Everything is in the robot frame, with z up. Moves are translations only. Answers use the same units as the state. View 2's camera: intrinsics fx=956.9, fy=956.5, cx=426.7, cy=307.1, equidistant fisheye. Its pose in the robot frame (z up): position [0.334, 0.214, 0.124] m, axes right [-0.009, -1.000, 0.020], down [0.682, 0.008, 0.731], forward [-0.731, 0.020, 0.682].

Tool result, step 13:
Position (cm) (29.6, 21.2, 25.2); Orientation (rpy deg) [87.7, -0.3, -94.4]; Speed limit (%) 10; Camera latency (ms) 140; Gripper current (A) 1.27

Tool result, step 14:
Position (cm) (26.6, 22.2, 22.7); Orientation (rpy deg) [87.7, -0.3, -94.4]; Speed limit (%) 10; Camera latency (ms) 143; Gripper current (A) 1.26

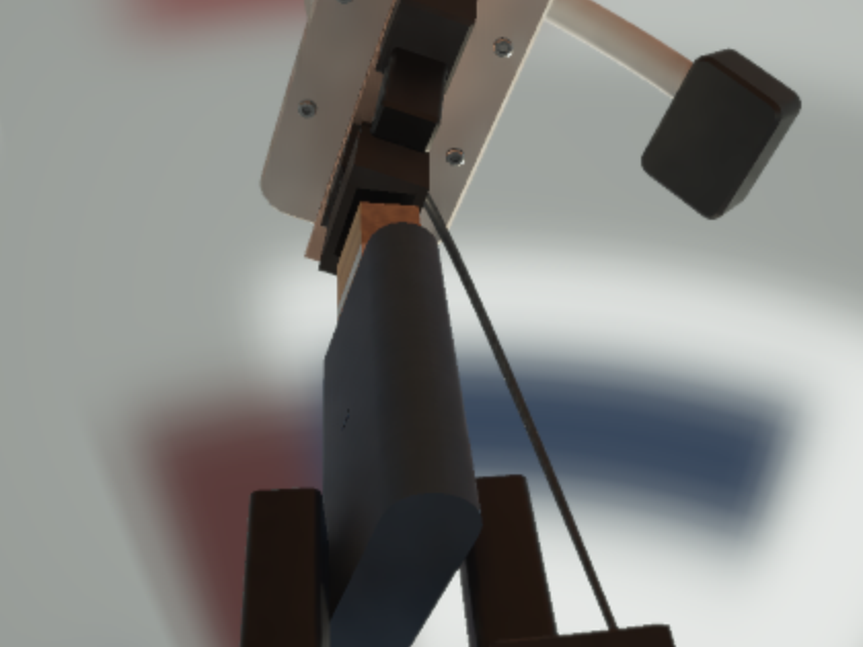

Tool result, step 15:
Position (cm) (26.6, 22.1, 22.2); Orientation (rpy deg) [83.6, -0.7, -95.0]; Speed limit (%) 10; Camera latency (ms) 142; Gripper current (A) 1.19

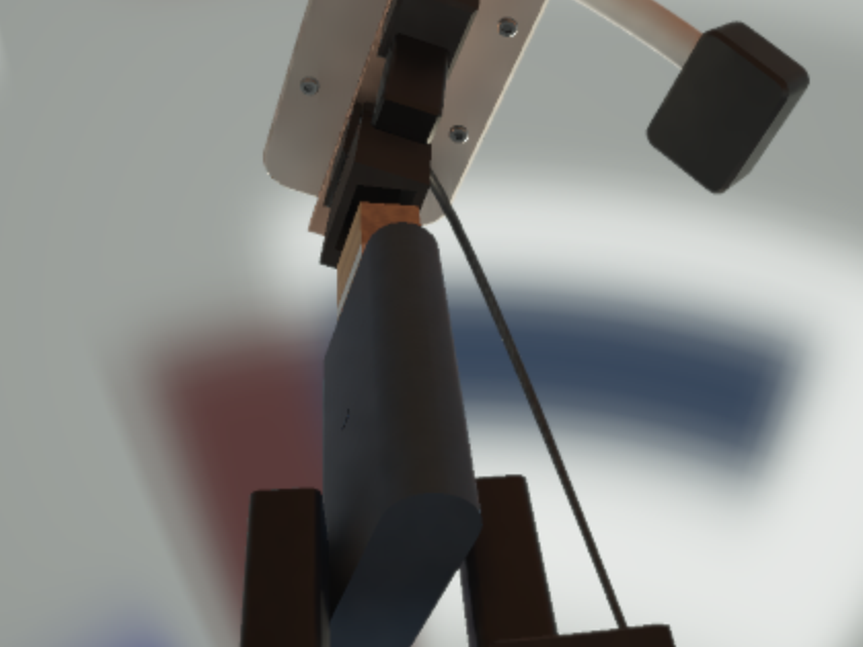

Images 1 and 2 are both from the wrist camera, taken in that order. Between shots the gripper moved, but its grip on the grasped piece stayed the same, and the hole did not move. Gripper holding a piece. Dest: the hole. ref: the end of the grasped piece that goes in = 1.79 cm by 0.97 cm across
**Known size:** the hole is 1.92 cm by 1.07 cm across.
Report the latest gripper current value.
1.19 A
